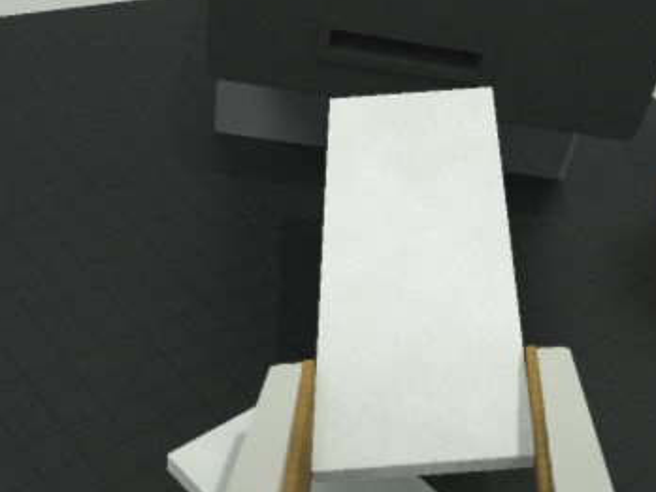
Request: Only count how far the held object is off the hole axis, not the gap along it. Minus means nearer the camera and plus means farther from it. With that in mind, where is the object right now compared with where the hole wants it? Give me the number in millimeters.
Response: +1.5 mm
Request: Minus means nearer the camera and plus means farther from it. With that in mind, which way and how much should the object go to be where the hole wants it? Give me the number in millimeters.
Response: -1.5 mm
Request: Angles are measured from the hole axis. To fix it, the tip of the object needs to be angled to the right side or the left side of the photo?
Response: It needs to be angled to the left side.
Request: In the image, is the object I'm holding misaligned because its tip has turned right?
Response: Yes
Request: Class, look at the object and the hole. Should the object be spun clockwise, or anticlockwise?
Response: clockwise
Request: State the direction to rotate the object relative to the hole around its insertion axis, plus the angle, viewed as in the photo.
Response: clockwise, 16°
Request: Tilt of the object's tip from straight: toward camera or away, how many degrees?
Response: Toward, 11°
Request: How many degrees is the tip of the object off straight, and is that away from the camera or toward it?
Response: 11°, toward the camera
